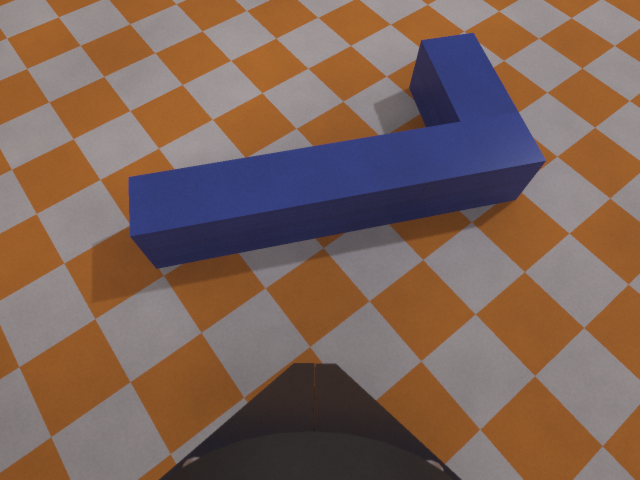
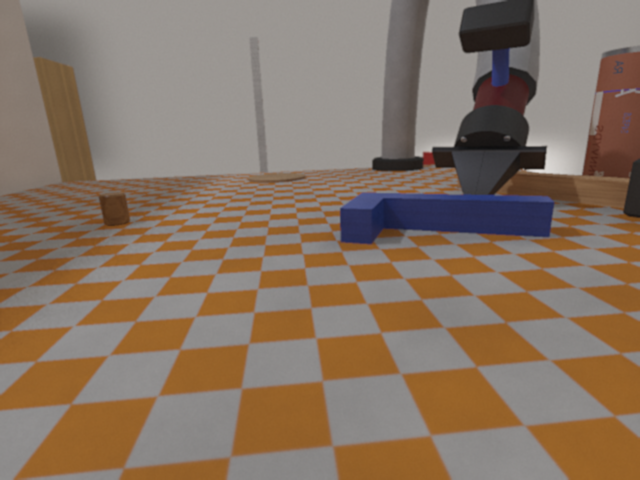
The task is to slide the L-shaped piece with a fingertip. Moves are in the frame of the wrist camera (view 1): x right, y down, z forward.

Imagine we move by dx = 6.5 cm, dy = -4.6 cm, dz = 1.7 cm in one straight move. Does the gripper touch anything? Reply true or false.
false
